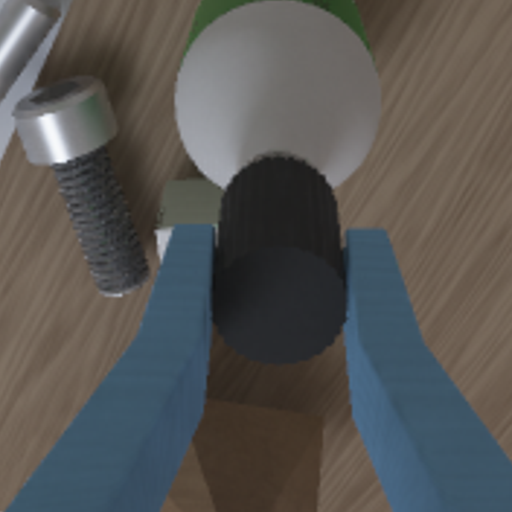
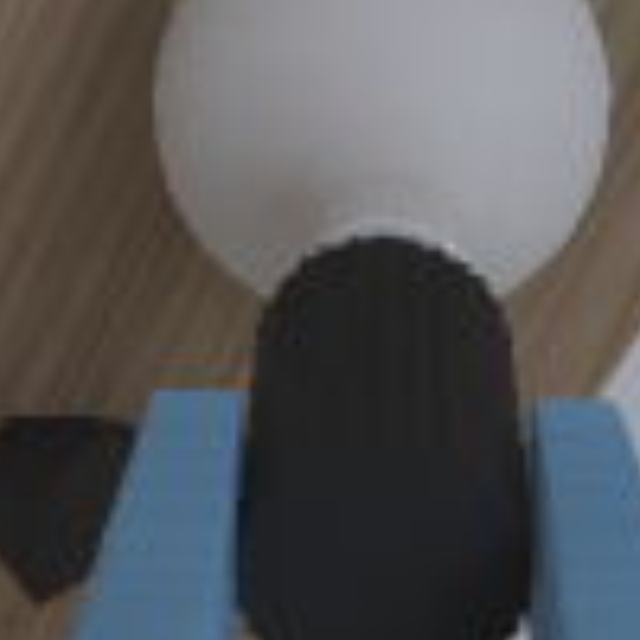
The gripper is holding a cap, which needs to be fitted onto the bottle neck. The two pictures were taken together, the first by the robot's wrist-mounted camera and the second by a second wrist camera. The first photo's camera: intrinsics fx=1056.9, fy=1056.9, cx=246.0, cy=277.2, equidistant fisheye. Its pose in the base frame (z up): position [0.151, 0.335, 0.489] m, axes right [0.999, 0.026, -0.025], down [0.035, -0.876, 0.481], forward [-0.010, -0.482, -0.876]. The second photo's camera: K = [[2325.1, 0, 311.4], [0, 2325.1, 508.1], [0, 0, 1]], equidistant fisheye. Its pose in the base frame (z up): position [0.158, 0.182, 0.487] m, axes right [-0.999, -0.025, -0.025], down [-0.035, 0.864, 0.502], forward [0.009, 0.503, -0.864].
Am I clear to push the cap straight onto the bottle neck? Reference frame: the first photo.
Yes. It's lined up and straight, so guide it straight on.
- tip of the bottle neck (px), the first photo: (278, 190)
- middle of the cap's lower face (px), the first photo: (278, 210)
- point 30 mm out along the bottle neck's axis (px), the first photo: (279, 273)
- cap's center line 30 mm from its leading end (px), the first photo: (279, 300)
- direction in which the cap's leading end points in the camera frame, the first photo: [0.03, -0.48, 0.88]
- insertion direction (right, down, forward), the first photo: [0.03, -0.48, 0.88]
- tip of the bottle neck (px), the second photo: (383, 309)
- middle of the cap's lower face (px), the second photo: (383, 353)
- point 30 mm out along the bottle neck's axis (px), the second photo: (383, 500)
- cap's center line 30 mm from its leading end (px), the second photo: (383, 561)
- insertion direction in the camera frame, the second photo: [0.03, -0.50, 0.86]
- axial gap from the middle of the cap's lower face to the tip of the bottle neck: 8 mm
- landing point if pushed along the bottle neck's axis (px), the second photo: (383, 309)
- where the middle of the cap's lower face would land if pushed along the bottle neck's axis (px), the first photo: (278, 190)
